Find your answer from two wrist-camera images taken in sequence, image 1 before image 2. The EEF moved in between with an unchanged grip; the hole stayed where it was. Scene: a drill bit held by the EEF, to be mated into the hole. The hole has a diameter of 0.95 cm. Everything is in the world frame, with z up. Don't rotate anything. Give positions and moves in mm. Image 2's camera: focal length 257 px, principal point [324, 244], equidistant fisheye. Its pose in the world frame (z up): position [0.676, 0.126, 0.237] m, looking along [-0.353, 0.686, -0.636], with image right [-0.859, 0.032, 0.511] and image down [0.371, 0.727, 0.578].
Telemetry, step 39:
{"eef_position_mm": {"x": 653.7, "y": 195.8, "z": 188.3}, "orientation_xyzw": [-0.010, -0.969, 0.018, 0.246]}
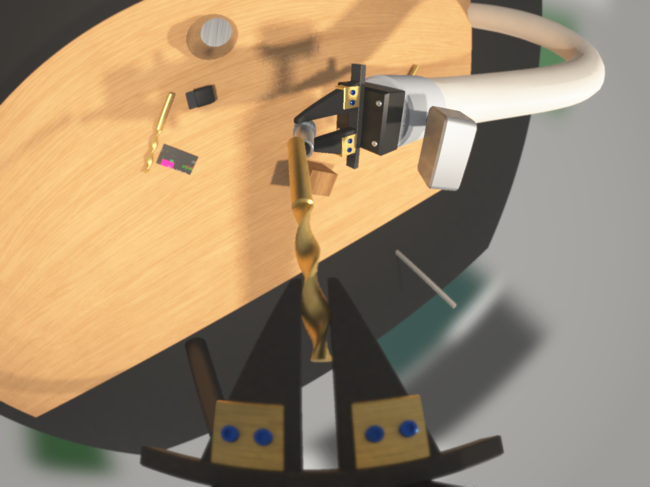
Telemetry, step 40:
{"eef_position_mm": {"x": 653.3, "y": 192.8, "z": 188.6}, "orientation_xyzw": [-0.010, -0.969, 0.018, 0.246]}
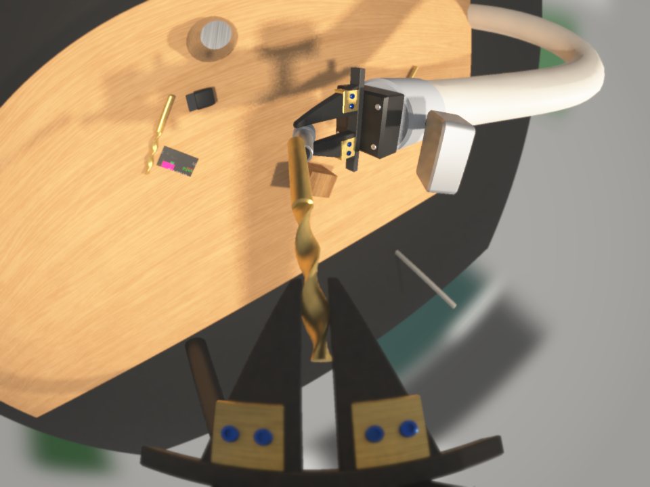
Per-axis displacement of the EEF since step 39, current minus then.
{"x": -0.4, "y": -3.0, "z": 0.3}

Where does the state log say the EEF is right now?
{"x": 653.3, "y": 192.8, "z": 188.6}
